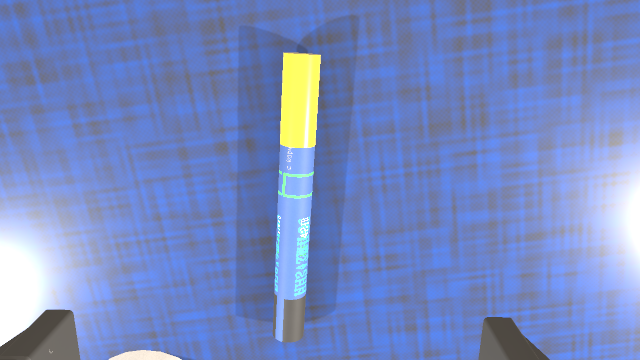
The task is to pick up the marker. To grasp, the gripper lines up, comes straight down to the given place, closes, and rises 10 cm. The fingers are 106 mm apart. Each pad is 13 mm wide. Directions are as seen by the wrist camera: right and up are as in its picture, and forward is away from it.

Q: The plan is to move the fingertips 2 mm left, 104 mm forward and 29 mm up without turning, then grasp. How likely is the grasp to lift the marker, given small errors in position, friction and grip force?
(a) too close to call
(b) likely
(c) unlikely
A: b

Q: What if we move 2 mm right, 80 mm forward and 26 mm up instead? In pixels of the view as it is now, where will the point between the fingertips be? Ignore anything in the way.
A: (299, 216)

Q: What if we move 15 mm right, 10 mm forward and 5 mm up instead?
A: (333, 310)
